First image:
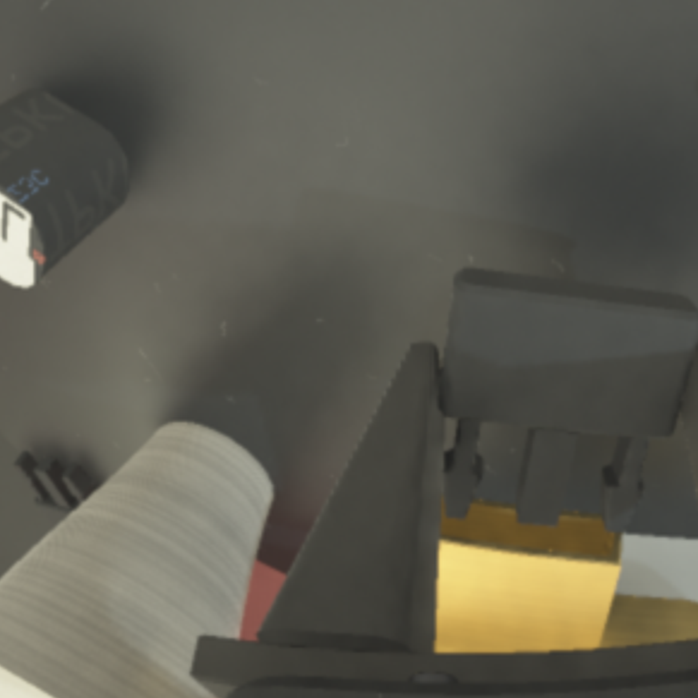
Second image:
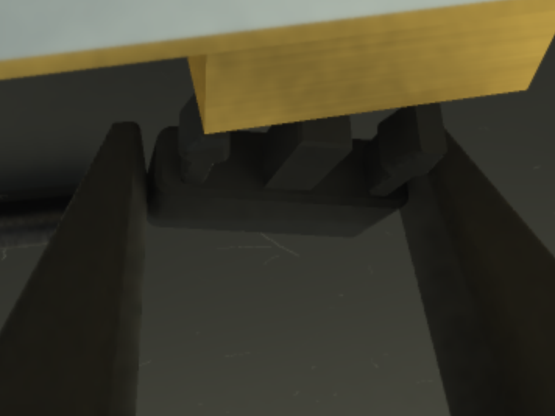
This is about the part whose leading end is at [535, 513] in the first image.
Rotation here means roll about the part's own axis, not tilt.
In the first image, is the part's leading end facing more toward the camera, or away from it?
Away

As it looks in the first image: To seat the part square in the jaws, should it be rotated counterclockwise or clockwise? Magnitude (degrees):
Clockwise, 2.2°
